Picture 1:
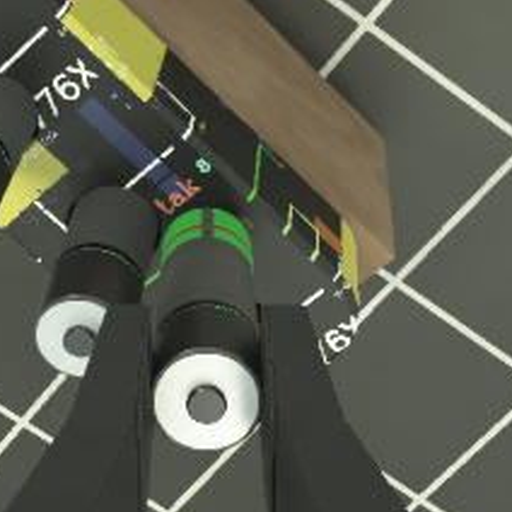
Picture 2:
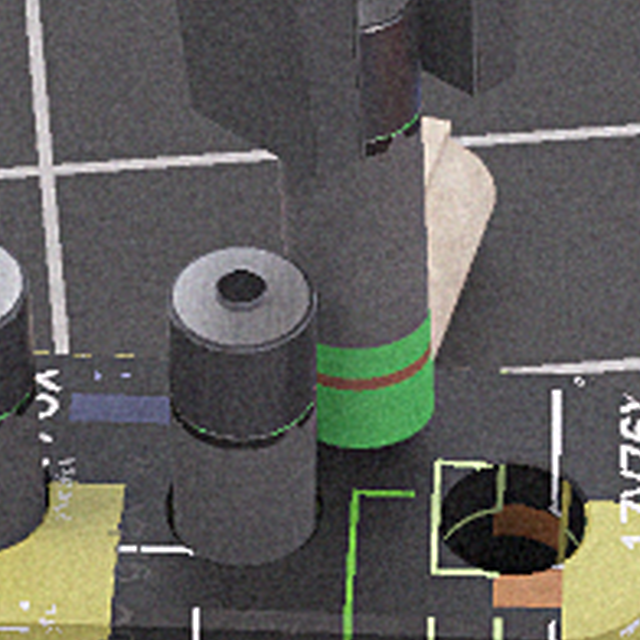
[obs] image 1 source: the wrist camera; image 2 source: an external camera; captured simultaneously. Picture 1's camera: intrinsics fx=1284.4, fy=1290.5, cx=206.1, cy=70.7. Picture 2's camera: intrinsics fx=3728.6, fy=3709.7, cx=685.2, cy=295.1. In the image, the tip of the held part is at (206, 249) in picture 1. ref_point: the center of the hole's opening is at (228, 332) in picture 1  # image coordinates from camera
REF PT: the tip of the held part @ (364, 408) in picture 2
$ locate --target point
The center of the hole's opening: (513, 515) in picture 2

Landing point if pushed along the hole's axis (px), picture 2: (364, 433)
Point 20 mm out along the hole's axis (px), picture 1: (219, 408)

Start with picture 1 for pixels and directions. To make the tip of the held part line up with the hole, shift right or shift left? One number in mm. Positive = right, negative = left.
5.5

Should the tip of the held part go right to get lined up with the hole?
Yes
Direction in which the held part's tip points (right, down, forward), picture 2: [-0.01, 0.81, 0.58]

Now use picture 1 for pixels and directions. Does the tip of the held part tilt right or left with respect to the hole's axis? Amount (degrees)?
Left, 3.7°

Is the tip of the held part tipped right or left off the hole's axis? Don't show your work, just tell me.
Left
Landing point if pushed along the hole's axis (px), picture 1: (208, 236)

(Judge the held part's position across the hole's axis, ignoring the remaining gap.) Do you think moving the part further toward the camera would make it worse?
Yes

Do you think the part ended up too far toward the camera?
Yes
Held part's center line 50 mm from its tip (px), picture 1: (206, 401)

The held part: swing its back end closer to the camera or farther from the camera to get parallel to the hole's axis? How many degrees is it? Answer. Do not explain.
Farther, 10.2°

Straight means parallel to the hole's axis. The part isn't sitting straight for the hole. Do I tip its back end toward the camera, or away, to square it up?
Away
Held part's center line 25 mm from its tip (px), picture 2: (353, 208)

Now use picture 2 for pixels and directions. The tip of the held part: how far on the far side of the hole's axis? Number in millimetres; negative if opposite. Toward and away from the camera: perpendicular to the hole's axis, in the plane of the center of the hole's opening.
10.6
